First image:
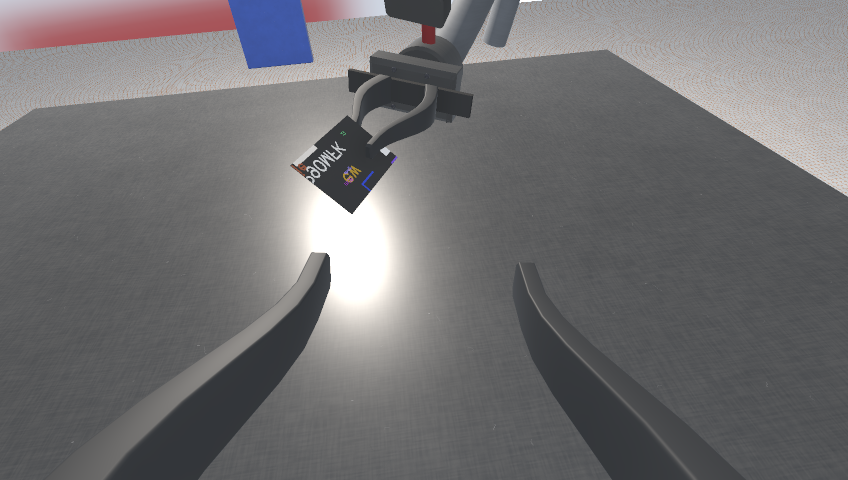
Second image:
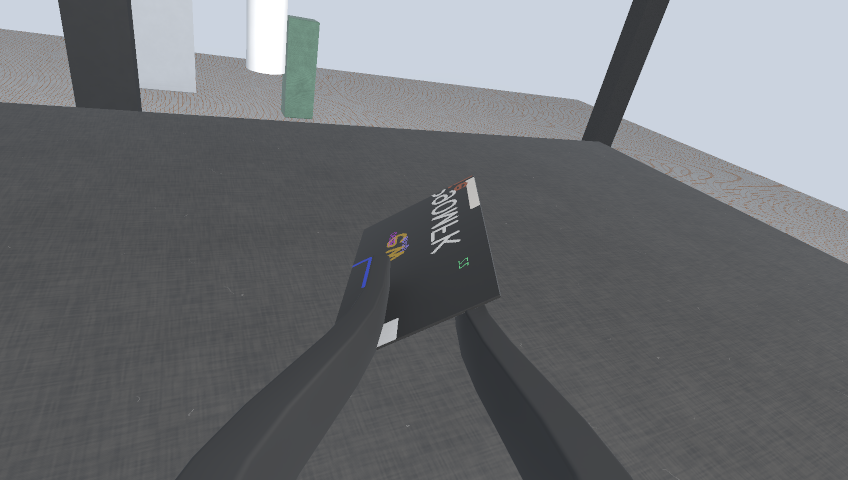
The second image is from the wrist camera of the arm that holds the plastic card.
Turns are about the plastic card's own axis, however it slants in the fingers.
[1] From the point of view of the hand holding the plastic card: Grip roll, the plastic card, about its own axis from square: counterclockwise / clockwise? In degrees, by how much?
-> 31° counterclockwise
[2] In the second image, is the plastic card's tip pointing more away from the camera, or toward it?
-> away
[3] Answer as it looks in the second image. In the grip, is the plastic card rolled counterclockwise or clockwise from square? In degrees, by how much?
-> 31° counterclockwise
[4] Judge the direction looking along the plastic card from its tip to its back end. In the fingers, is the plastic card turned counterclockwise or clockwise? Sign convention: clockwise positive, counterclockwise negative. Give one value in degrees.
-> 31
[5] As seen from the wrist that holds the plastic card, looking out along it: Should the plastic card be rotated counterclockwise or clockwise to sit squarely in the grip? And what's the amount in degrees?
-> 31° clockwise
